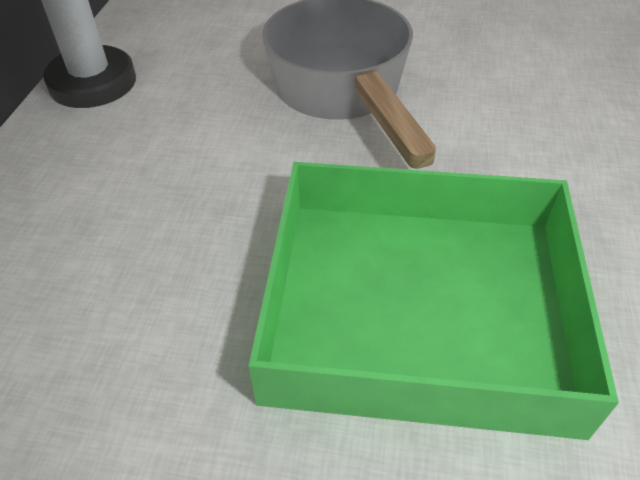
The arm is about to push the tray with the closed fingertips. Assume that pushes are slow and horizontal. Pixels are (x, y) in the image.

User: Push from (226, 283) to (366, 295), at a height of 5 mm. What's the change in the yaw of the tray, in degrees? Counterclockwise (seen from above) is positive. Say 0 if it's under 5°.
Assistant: 0
